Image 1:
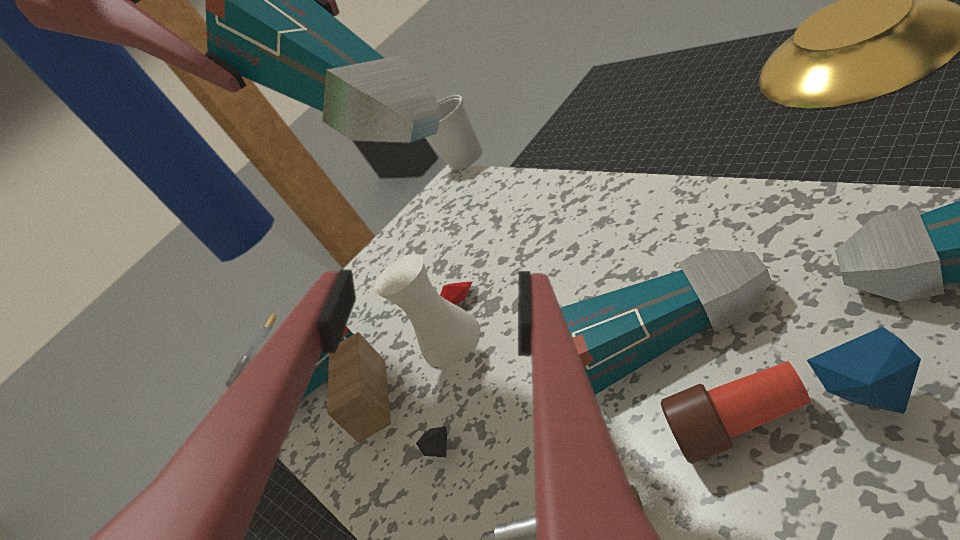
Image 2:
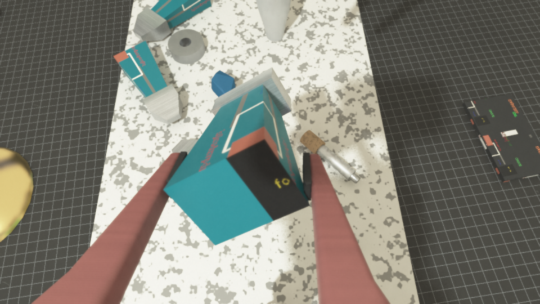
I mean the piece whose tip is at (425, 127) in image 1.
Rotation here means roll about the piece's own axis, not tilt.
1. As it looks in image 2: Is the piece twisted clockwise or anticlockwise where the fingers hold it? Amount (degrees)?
29.1° anticlockwise

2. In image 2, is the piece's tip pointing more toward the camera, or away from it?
away

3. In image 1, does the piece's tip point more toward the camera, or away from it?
toward

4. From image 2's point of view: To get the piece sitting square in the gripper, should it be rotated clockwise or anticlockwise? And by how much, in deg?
29.1° clockwise
